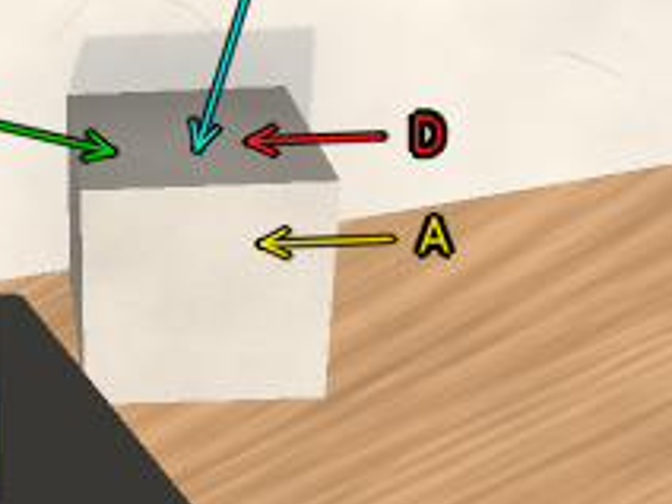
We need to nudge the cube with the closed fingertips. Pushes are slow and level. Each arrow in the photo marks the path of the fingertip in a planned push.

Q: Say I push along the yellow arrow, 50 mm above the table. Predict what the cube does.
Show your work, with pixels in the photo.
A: The push goes from (392, 239) to (261, 243).
In the photo, it goes mostly left.
The center of mass is at (189, 238). Projected to the push's height, it's at (199, 272).
The push's line passes above the center of mass.
Pushing left, above the center of mass, turns it counterclockwise.
Answer: It slides, and turns counterclockwise by about 5° (seen from above).
